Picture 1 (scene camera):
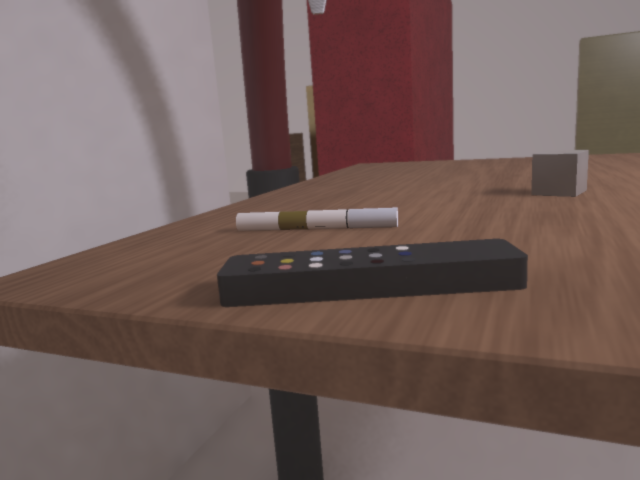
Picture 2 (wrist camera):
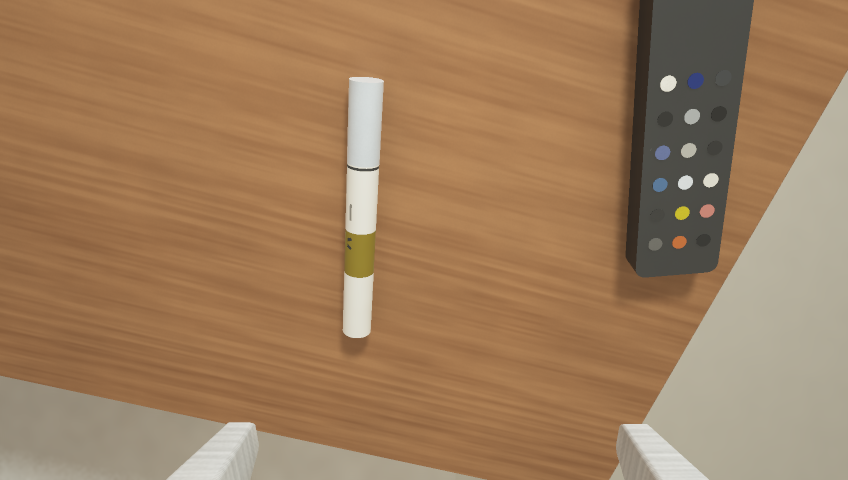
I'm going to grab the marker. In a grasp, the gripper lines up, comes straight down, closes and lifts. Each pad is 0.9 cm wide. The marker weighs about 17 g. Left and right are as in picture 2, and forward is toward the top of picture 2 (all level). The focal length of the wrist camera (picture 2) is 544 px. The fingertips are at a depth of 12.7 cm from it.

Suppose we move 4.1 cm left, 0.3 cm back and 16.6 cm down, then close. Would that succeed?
Yes.

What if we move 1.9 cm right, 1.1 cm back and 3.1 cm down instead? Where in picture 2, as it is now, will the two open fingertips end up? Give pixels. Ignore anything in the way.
[357, 386] and [646, 387]
